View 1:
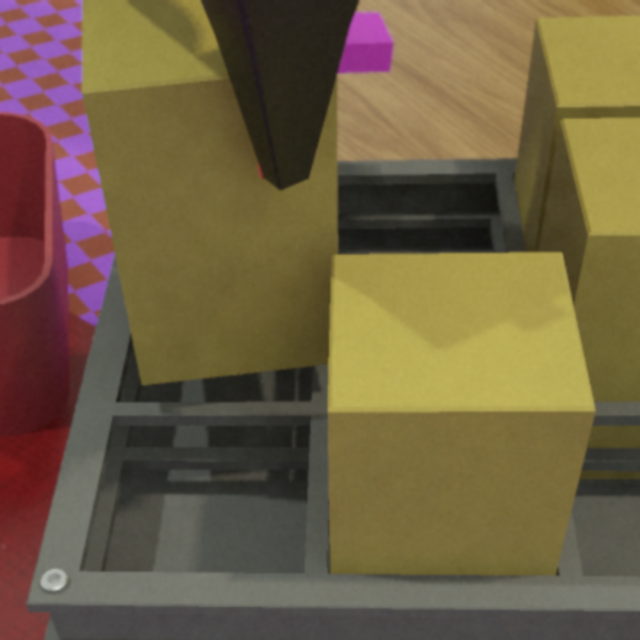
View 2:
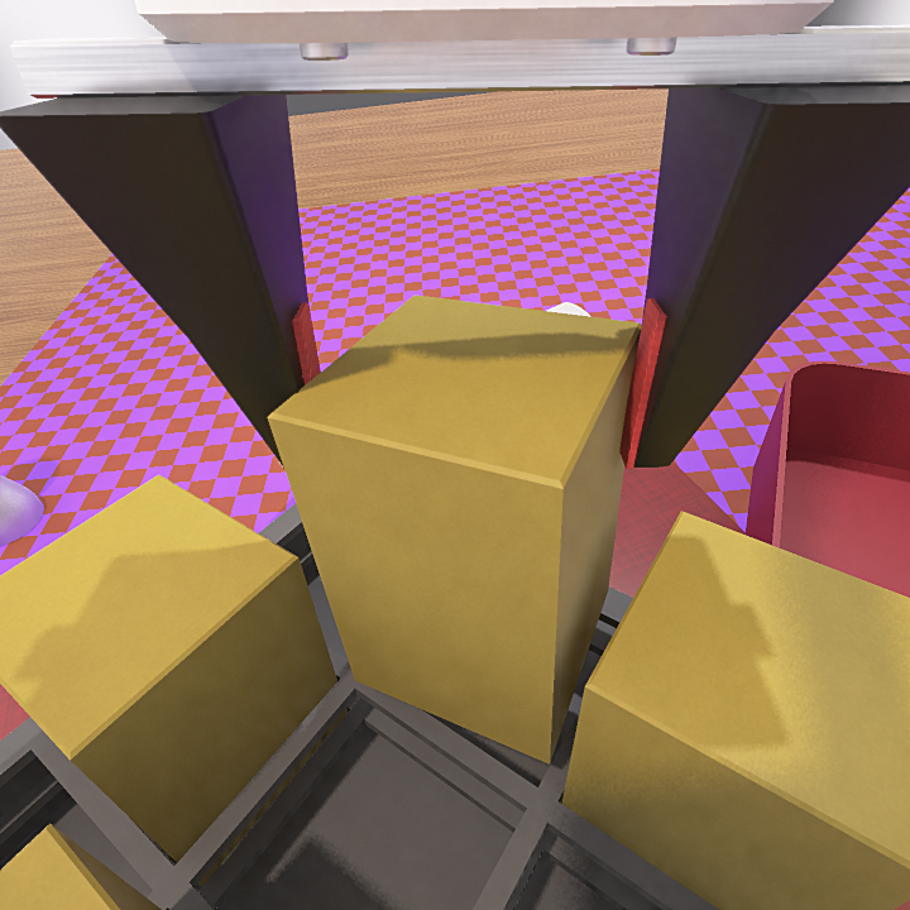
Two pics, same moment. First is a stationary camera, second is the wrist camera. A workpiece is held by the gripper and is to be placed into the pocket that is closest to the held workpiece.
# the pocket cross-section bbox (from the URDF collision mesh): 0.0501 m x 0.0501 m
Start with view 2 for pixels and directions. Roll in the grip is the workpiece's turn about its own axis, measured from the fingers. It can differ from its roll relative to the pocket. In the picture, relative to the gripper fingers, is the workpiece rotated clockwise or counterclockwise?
It's rotated clockwise.
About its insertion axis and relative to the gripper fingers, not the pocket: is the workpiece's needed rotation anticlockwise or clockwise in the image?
anticlockwise
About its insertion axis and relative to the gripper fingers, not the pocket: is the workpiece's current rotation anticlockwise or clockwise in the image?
clockwise
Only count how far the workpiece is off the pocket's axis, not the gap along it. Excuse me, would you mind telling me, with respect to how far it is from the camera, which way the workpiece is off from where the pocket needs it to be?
Too near the camera
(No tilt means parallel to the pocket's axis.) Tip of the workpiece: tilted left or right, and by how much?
Right by 2°
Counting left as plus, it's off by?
3.1 mm
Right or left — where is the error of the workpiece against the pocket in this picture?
Left
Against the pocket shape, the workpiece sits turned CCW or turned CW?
CCW
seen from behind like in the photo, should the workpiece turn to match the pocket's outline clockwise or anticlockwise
clockwise
